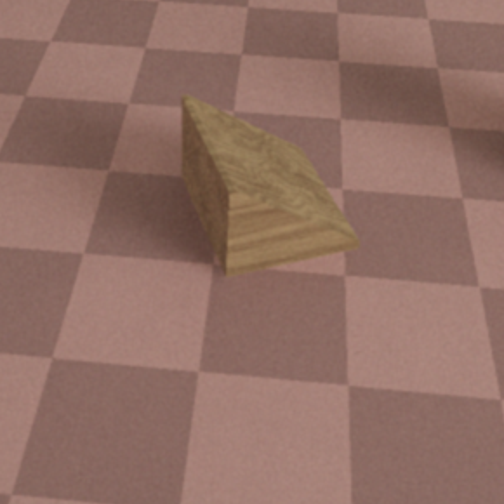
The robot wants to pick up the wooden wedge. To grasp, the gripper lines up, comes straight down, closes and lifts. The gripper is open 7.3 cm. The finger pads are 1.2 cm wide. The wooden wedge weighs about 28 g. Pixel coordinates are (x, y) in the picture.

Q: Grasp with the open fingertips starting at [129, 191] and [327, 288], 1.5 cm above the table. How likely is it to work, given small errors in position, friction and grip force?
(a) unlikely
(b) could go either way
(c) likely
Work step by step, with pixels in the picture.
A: Way in: clear.
The fingers overlap it by 2.1 cm from their tips.
They meet a corner or a slope.
That's too steep for friction to hold.
Answer: a
